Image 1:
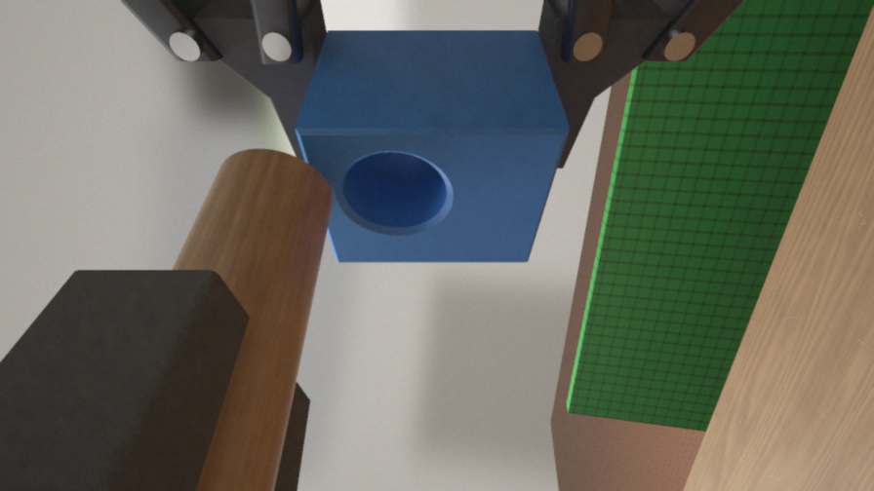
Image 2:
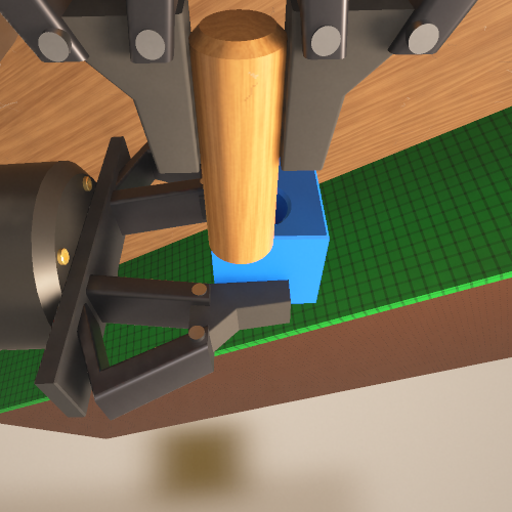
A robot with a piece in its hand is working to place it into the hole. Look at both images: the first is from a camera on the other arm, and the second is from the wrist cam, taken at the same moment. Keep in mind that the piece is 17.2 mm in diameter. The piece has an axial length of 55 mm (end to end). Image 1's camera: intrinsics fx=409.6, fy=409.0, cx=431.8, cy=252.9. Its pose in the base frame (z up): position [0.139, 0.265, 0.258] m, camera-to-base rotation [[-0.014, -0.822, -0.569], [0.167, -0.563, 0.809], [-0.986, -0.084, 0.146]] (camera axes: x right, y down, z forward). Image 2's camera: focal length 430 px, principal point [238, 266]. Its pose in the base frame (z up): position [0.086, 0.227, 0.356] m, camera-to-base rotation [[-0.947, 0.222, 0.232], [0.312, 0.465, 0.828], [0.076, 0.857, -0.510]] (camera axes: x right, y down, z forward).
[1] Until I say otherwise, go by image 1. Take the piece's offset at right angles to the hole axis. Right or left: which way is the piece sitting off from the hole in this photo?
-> left
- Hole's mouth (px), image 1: [394, 198]
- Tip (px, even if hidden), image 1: [280, 183]
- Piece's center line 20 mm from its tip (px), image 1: [245, 289]
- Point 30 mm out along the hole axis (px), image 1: [381, 363]
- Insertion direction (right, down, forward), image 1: [0.00, -0.79, 0.61]
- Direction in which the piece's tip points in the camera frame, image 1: [0.00, -0.79, 0.61]
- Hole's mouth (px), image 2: [257, 204]
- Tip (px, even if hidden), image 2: [241, 244]
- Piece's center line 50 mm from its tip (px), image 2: [238, 56]
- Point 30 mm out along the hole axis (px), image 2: [259, 113]
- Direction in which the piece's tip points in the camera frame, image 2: [0.01, 0.64, 0.77]
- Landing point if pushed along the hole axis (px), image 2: [241, 249]
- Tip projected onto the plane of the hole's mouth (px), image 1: [282, 175]
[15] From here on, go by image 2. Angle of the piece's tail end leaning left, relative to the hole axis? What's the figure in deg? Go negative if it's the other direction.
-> 0
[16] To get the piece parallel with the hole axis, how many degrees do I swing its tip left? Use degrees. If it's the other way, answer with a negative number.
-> 0
